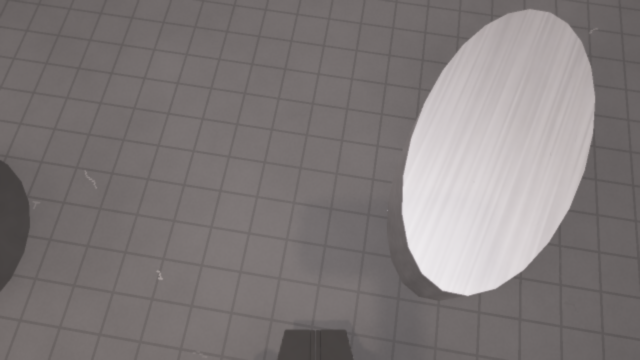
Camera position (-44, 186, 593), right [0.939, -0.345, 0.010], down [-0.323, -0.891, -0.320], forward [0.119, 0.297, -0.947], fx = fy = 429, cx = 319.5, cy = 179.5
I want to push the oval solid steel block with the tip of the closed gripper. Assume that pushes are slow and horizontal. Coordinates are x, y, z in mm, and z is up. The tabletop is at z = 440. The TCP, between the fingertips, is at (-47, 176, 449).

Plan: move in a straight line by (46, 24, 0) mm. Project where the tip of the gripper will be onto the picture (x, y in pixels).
(416, 235)

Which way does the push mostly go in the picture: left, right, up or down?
up

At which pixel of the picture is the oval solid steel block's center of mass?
(485, 153)

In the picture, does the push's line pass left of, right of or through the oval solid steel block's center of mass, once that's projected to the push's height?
Through it

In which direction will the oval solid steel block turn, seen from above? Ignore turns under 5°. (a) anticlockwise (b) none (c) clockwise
b

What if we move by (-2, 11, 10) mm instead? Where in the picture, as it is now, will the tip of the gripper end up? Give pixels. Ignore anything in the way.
(296, 326)
